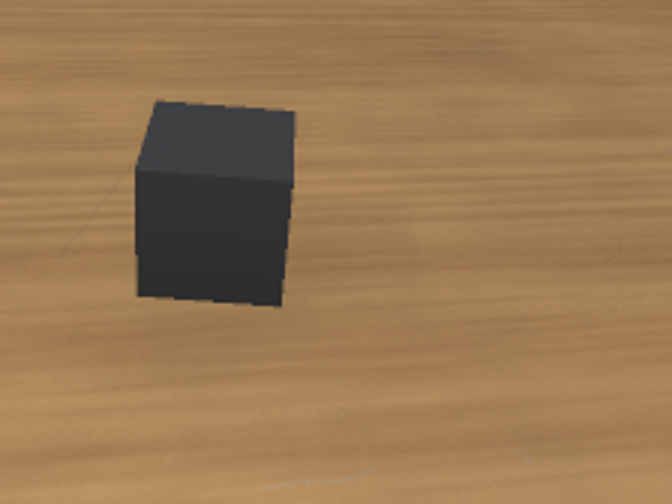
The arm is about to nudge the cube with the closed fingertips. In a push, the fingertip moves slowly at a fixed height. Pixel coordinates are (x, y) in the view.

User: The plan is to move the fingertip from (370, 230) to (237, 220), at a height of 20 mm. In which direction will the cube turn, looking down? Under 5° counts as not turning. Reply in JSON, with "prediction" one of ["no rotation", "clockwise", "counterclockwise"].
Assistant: {"prediction": "clockwise"}
